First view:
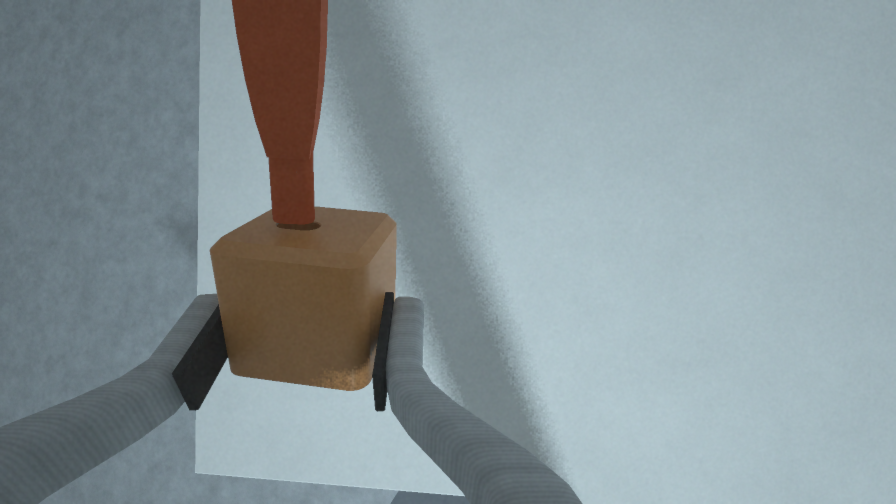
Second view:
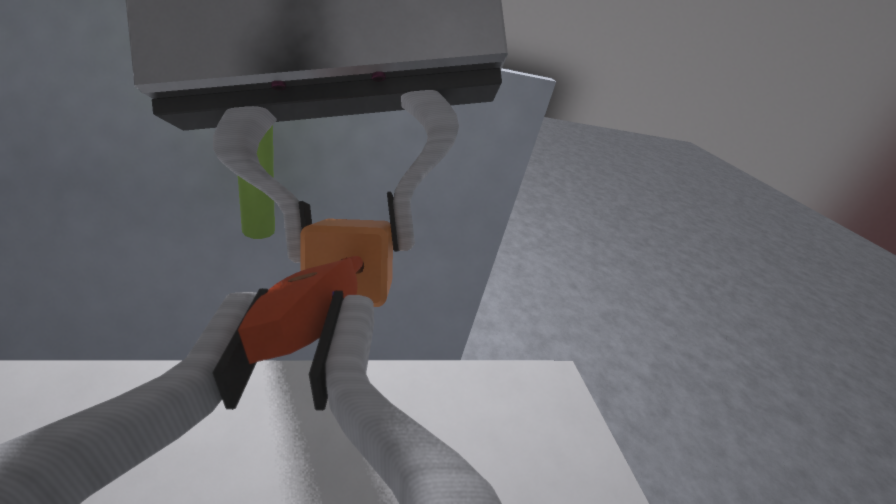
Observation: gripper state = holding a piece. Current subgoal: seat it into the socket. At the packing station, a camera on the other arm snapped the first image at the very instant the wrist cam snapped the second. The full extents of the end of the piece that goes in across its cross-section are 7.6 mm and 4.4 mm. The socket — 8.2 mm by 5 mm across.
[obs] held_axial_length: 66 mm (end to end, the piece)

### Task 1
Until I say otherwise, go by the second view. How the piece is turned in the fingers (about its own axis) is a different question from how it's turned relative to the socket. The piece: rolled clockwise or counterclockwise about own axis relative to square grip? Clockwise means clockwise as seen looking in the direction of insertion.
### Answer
counterclockwise
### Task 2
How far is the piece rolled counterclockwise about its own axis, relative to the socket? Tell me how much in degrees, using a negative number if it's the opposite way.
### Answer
16
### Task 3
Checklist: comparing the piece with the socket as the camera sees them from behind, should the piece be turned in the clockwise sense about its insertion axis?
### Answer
Yes
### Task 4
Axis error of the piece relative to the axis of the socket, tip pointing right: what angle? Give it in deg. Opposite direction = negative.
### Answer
2
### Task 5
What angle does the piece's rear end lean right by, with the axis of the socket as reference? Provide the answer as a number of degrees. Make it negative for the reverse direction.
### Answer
-2
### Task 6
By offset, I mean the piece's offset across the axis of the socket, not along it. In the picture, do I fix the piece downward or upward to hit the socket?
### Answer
Fix it downward in the picture.
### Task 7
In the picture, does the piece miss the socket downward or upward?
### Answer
It misses upward in the picture.
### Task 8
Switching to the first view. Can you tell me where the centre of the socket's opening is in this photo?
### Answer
(298, 224)
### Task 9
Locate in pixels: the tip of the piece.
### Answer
(294, 220)
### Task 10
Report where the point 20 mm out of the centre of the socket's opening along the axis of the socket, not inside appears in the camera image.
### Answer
(290, 115)
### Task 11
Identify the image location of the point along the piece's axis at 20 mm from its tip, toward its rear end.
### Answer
(288, 108)
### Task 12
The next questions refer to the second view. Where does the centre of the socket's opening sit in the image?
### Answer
(351, 266)
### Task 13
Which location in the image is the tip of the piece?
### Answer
(351, 263)
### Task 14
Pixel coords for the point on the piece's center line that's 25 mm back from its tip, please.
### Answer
(331, 281)
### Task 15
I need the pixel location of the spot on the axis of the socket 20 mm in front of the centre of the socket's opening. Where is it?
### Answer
(338, 280)
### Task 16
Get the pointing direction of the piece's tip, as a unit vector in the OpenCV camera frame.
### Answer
[-0.01, -0.15, 0.99]
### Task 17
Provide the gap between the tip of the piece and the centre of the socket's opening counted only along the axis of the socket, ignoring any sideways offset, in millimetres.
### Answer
1.3
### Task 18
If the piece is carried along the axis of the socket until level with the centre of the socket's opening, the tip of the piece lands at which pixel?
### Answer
(352, 262)
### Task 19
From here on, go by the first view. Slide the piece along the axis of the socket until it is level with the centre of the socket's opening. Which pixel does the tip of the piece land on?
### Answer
(294, 226)
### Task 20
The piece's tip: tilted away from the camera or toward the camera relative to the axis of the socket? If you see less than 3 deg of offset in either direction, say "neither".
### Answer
neither
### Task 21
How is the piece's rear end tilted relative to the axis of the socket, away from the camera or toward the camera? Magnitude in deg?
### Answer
1 deg toward
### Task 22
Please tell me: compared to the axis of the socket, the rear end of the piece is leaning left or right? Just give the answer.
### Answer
right
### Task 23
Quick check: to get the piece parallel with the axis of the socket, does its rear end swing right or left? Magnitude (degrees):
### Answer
2 deg left
